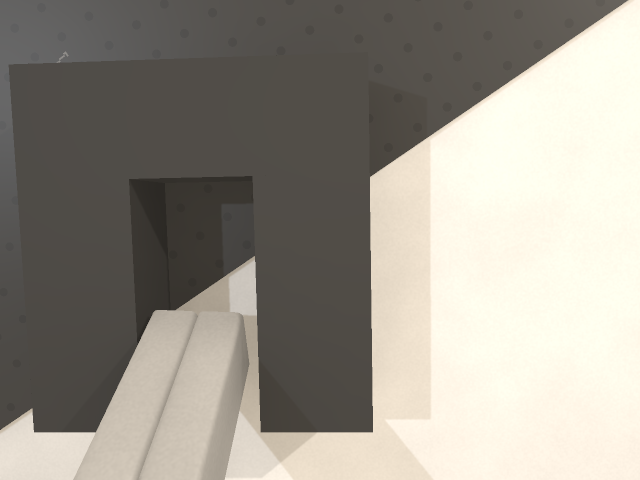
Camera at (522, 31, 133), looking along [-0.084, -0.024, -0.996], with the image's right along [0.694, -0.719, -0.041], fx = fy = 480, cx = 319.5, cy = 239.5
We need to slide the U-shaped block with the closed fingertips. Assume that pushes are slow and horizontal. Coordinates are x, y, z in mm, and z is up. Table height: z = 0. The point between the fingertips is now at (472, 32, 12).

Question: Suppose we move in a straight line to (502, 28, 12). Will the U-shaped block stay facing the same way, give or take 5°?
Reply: No.

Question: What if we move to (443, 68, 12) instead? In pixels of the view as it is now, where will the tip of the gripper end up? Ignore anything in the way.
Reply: (33, 322)

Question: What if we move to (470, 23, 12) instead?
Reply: (224, 369)
